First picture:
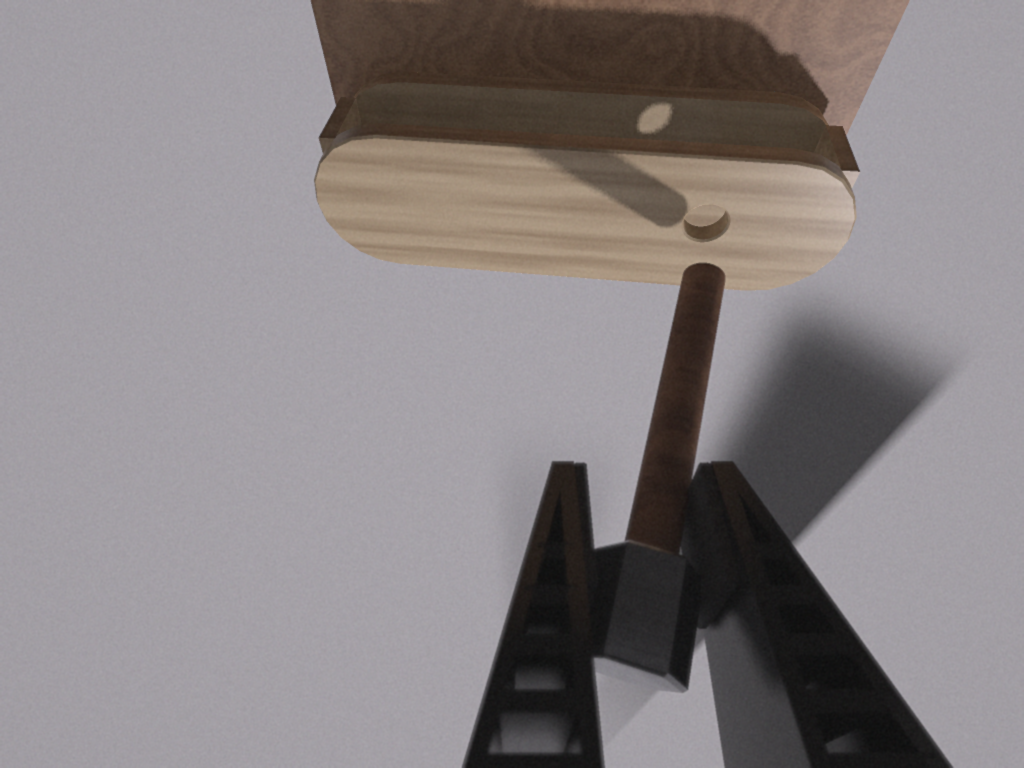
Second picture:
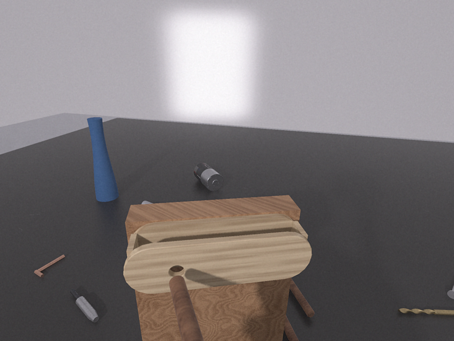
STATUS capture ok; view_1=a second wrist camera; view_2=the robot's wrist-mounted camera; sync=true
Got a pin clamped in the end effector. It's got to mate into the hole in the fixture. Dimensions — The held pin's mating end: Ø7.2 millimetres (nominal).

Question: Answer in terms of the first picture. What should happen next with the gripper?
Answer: Tilt the pin's rear end 12 degrees right, pivoting on its tip. Move the pin 1 mm right and 3 mm towards the camera. Then push it straight in.
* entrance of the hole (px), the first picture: [705, 223]
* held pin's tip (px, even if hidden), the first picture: [704, 273]
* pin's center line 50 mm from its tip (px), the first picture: [652, 544]
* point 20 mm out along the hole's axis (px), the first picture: [714, 303]
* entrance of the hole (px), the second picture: [176, 272]
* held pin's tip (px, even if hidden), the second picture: [176, 280]
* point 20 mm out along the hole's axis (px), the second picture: [176, 305]
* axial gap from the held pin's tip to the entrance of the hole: 9 mm
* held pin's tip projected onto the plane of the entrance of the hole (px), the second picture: [176, 266]
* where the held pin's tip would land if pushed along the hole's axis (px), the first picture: [700, 238]
